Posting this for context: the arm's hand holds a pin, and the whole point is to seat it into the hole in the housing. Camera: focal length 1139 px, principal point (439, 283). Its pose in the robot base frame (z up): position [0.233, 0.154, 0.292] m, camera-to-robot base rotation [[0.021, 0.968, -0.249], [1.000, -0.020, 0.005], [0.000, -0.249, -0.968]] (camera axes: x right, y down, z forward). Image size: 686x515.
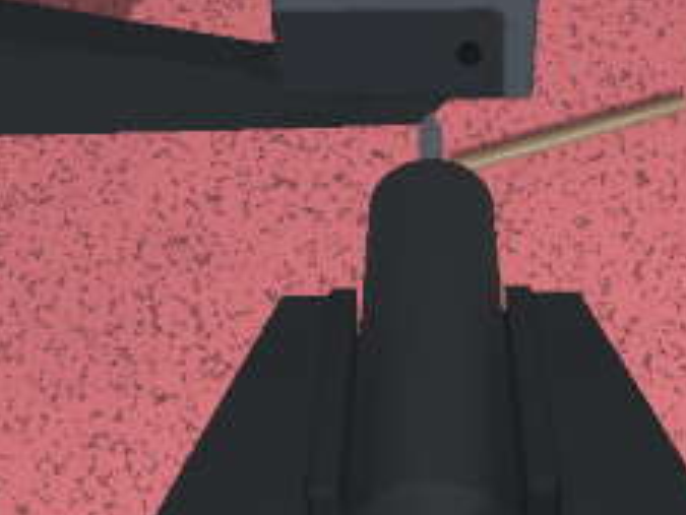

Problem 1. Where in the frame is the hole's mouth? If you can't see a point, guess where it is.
(468, 53)

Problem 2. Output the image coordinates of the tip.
(430, 113)

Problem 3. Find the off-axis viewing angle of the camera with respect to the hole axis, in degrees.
20

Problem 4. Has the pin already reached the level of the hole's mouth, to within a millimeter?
no

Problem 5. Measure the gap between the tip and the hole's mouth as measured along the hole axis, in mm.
11.2

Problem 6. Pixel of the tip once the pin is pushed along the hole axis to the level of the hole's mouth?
(430, 72)

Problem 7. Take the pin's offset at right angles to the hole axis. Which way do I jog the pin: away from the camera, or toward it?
toward

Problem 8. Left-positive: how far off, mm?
4.3 mm

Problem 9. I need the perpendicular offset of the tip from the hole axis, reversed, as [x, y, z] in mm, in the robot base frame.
[-1.4, 4.2, 1.5]

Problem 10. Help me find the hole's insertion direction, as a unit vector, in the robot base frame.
[-0.71, 0.00, -0.70]

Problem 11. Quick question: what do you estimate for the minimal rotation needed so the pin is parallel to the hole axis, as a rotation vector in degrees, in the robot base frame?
[0, -7, 0]

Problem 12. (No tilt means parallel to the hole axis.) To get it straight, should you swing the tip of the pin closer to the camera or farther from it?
farther

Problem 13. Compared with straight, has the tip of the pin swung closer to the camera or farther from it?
closer
